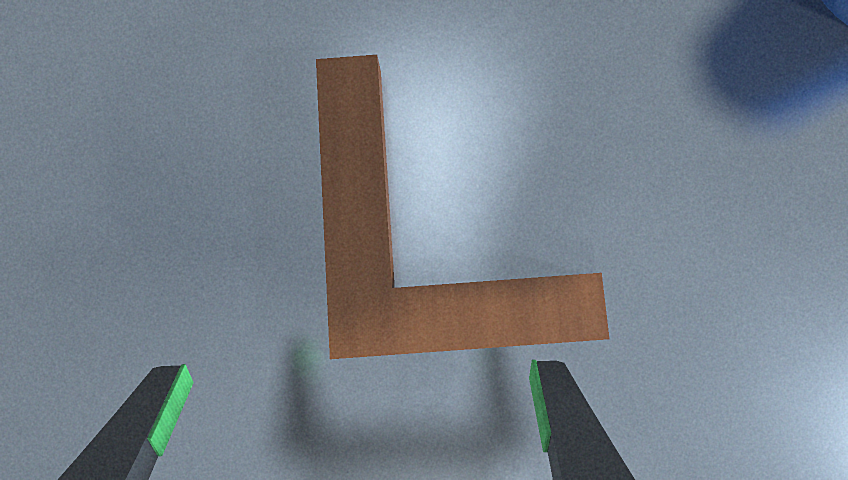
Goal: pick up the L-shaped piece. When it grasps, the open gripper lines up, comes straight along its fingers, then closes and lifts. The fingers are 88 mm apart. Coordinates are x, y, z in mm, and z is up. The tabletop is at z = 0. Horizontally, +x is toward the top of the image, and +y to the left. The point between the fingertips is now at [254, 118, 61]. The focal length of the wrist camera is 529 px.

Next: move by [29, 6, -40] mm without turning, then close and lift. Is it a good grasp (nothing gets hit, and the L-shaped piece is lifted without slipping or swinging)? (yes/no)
no

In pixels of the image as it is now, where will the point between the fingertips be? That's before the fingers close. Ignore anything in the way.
[360, 272]

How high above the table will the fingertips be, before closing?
21 mm
